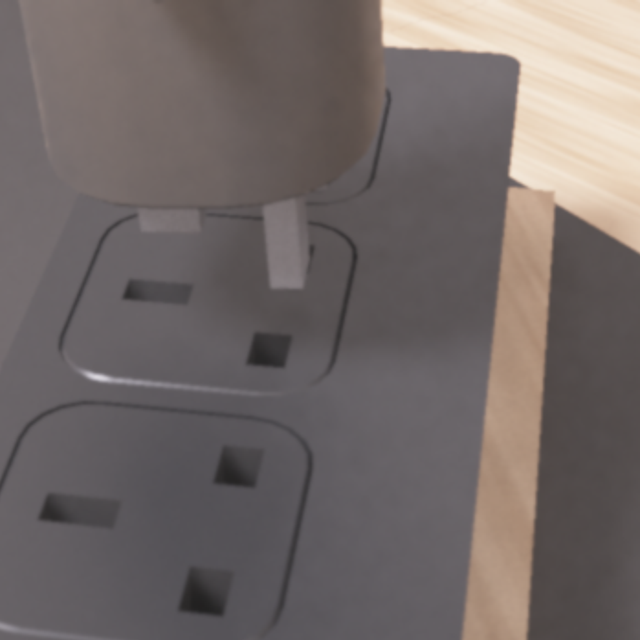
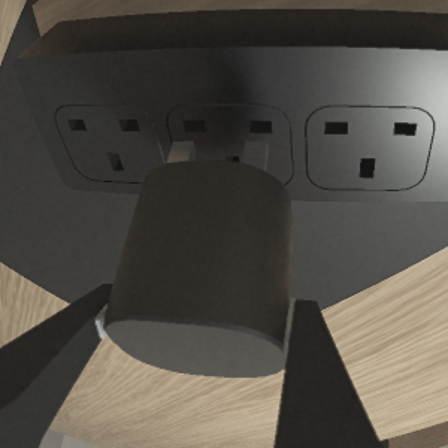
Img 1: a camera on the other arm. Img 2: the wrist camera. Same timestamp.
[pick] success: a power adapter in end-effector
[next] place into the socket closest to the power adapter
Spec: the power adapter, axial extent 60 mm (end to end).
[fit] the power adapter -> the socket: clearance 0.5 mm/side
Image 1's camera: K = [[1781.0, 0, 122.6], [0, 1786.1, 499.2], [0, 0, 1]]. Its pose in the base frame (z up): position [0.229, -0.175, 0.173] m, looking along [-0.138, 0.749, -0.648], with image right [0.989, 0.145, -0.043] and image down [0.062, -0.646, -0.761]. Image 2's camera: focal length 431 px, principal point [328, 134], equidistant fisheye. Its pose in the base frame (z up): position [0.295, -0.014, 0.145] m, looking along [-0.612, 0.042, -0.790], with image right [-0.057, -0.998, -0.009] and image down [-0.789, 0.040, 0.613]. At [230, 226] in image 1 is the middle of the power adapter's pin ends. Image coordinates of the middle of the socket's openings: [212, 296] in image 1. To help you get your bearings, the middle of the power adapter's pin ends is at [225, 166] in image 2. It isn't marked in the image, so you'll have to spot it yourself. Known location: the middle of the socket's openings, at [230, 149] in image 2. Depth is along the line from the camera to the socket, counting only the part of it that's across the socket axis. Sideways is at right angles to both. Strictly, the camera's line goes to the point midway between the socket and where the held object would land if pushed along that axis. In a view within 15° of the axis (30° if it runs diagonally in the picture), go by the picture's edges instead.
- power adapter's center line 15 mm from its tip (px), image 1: [219, 125]
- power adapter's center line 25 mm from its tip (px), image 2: [213, 233]
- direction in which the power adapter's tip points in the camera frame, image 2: [-0.03, -0.68, 0.73]
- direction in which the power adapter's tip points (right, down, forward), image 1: [0.13, 0.74, 0.66]
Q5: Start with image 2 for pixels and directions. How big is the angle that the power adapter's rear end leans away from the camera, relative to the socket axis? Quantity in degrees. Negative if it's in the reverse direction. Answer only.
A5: 4
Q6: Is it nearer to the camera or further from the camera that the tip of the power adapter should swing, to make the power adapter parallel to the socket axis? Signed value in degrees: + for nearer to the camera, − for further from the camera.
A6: -4
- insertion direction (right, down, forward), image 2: [0.01, -0.61, 0.79]
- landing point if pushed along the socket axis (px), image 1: [230, 301]
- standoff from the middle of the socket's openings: 12 mm
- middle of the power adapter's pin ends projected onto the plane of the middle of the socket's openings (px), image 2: [232, 143]
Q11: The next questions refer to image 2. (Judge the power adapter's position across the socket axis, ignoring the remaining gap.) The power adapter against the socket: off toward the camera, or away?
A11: toward the camera
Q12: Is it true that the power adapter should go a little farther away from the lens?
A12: Yes
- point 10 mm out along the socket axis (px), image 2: [224, 169]
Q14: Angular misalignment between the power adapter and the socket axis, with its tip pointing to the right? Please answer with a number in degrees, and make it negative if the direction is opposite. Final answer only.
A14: -4
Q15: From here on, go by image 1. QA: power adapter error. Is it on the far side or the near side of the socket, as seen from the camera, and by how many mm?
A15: Near side, 1 mm
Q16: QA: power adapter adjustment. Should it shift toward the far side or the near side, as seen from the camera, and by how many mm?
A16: Far side, 1 mm
